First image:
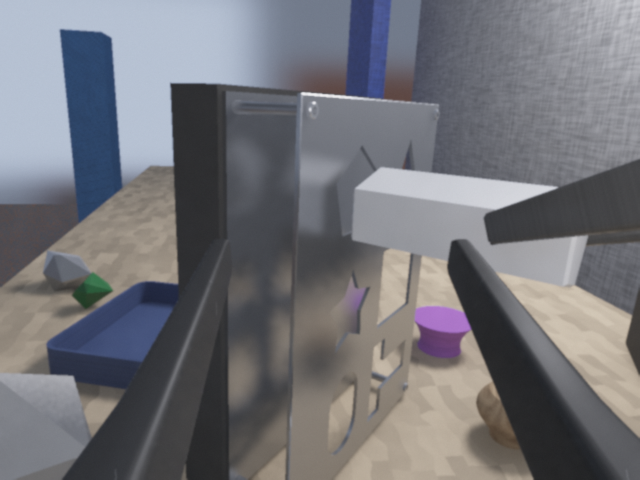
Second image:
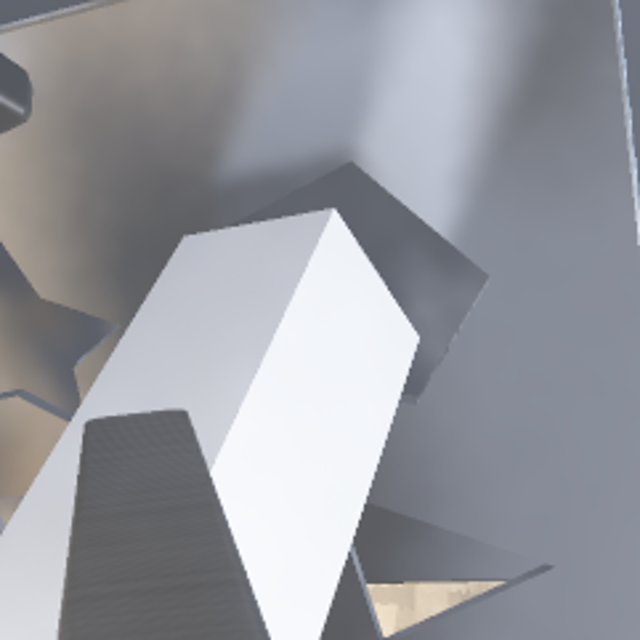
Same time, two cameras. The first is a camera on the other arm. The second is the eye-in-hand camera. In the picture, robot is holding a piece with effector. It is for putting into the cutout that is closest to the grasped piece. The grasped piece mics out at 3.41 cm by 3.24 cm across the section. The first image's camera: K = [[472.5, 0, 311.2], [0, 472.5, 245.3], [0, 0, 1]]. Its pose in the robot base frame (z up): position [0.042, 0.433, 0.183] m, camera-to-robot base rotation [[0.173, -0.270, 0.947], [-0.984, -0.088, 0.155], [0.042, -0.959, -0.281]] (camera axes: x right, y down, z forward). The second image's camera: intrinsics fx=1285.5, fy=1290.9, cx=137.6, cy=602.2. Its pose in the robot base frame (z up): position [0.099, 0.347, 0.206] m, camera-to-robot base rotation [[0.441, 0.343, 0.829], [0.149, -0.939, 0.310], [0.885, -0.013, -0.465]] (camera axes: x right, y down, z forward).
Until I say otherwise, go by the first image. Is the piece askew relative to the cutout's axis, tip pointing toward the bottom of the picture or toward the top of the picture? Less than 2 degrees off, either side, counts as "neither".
neither
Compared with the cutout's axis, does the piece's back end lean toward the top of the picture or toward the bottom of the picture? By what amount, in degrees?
0 degrees
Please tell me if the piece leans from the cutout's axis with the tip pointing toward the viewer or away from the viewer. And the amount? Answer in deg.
4 degrees away
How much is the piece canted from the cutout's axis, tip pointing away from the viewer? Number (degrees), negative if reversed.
4
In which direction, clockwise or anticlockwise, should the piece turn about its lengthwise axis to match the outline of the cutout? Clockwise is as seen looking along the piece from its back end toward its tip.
Anticlockwise
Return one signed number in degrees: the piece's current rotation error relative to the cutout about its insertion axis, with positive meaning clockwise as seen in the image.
17
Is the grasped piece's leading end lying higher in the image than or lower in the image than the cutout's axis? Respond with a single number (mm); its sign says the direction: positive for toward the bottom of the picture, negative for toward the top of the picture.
5.5
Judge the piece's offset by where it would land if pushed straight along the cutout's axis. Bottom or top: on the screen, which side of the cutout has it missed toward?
bottom
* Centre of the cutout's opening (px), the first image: [358, 193]
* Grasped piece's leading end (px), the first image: [369, 208]
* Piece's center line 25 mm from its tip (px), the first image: [424, 218]
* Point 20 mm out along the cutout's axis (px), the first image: [401, 200]
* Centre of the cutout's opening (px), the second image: [341, 297]
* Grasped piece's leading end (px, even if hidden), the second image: [289, 315]
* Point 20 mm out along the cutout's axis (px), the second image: [308, 386]
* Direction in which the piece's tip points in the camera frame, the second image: [0.33, -0.68, 0.66]
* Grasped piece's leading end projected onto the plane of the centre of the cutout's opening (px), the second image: [301, 285]
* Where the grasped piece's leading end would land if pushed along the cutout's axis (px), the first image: [355, 206]
